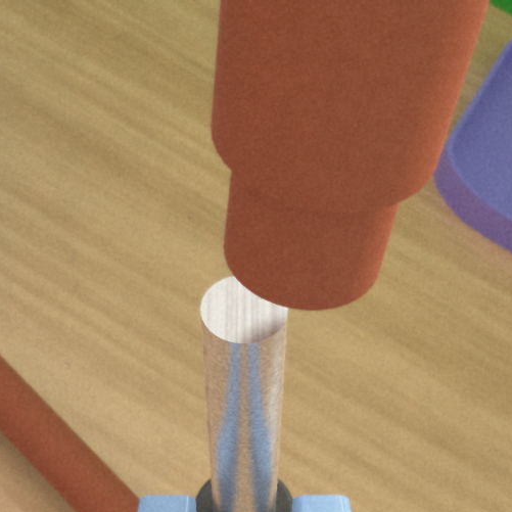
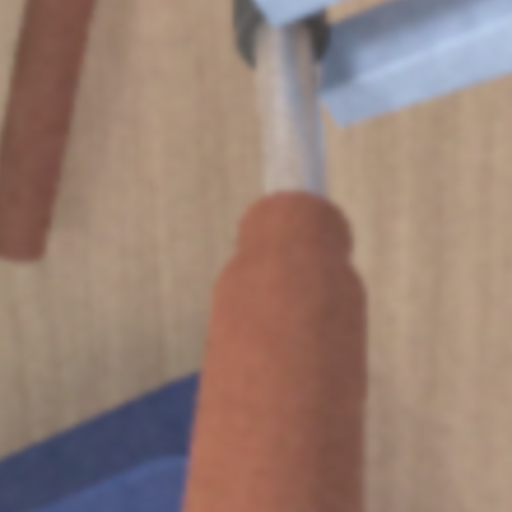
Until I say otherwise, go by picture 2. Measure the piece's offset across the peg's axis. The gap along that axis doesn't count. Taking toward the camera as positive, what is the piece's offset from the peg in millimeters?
4 mm

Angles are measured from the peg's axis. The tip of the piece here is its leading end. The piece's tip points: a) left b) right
b

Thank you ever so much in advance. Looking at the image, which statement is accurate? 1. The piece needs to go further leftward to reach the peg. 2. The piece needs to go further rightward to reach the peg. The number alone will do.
2

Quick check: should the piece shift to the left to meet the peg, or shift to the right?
It should shift to the right.

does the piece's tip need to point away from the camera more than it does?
no

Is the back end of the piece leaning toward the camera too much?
Yes

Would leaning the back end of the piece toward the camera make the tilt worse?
Yes
